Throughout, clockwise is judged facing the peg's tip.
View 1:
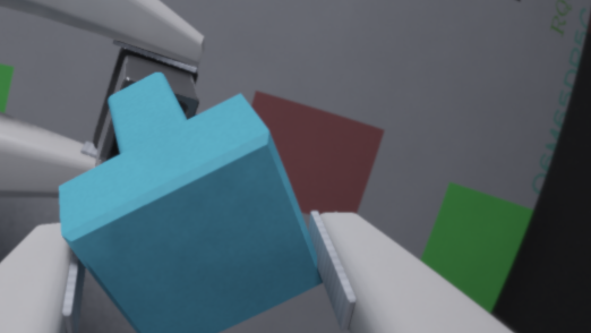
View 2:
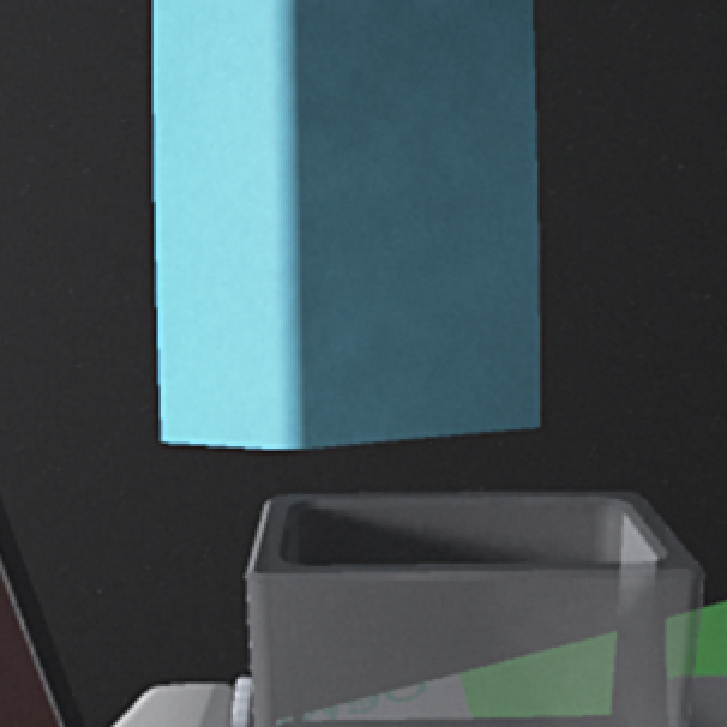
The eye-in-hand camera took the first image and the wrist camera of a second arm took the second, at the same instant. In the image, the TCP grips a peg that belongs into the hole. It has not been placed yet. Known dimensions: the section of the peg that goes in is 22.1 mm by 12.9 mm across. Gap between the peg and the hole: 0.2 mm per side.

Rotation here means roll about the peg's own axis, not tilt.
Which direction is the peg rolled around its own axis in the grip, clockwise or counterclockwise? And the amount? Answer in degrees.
Clockwise, 24°
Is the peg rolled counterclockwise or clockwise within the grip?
Clockwise
